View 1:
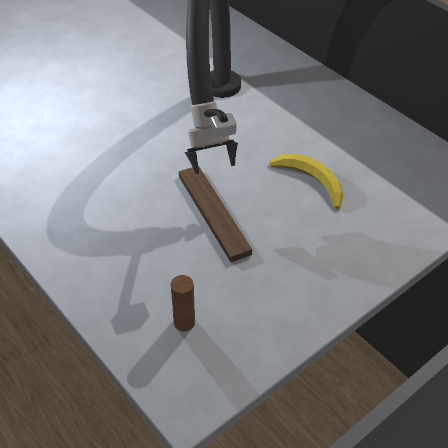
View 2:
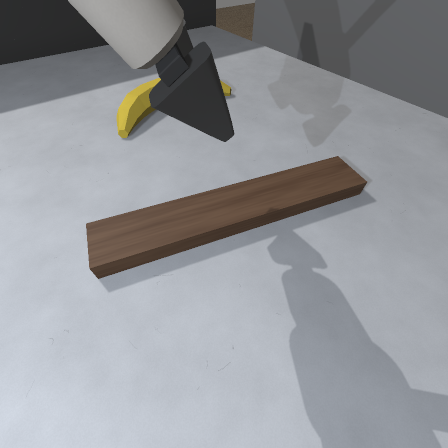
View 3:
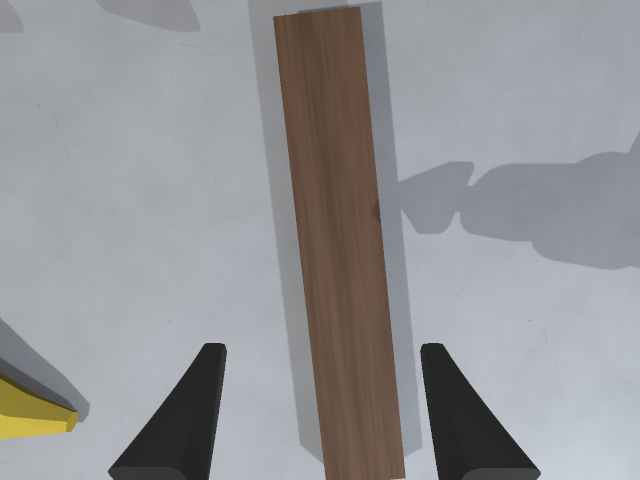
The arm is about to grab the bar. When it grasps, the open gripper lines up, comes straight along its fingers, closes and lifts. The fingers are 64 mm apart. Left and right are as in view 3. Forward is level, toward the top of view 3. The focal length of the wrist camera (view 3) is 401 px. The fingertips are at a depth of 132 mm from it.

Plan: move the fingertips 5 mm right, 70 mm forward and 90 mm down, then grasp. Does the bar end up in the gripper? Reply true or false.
true
